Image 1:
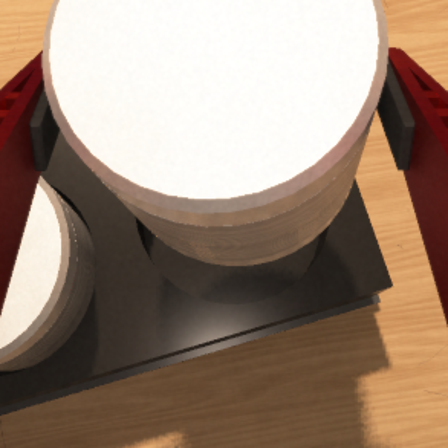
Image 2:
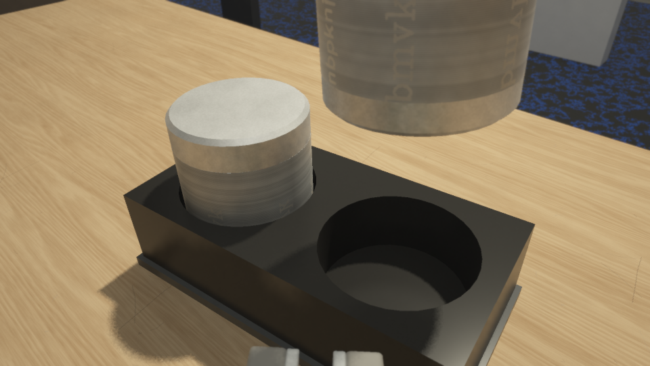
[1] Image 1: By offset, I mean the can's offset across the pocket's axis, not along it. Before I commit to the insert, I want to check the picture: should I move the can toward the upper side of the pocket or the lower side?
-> Move it toward the lower side in the picture.
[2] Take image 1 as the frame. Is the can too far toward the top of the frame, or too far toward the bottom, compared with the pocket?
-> Too far toward the top
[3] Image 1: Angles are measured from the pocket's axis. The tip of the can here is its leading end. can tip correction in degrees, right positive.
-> -4.7
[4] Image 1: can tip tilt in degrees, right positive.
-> 4.7
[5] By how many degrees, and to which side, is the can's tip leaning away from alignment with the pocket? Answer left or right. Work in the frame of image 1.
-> 4.7 degrees, right
